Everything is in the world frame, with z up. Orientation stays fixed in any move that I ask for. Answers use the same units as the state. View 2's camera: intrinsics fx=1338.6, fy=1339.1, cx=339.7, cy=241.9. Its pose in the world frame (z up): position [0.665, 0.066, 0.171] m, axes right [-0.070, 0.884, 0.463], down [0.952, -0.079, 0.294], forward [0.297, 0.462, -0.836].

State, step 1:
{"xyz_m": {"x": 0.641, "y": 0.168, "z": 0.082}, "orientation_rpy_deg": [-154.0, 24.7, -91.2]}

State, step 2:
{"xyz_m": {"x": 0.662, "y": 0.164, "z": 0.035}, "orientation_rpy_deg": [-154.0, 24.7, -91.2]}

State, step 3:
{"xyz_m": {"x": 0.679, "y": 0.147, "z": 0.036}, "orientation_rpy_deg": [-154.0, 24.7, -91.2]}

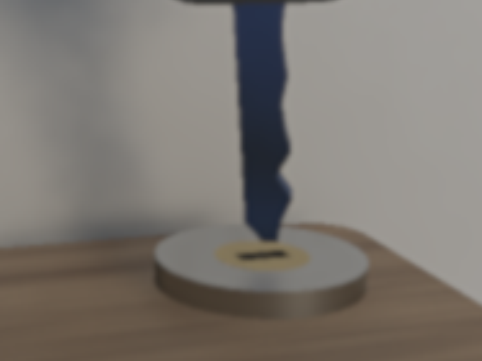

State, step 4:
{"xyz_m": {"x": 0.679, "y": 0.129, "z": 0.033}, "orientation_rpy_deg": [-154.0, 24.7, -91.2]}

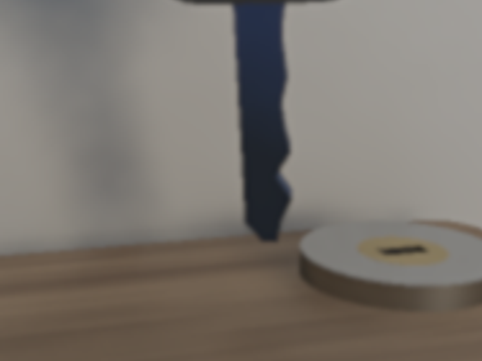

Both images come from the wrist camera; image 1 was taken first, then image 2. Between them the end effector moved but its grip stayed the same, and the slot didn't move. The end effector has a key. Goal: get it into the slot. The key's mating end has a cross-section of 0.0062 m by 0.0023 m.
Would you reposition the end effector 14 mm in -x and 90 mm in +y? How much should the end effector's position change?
{"x": -0.014, "y": 0.090, "z": 0.000}
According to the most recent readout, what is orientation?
[-154.0, 24.7, -91.2]
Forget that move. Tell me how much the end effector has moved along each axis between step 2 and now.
{"x": 0.017, "y": -0.035, "z": -0.002}
